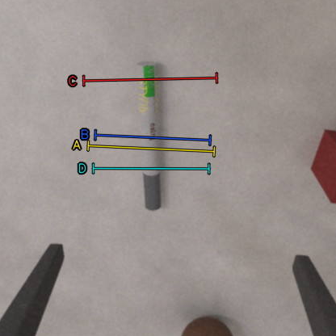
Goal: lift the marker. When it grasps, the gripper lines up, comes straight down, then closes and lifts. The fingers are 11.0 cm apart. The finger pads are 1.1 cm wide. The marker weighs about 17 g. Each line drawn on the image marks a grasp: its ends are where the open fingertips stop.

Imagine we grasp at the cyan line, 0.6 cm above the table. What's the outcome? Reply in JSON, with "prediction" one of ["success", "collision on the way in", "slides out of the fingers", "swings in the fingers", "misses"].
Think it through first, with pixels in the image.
Open fingertips: (93, 168) and (208, 168)
Way in: clear.
The fingers overlap it by 1.0 cm from their tips.
Width at the pads: 1.5 cm
Once gripped, the pads press on it head-on.
Weight: about 17 g
Center of mass: (150, 142), 2.9 cm horizontally from the middle of where it's gripped
The pads can hold that.
Answer: {"prediction": "success"}
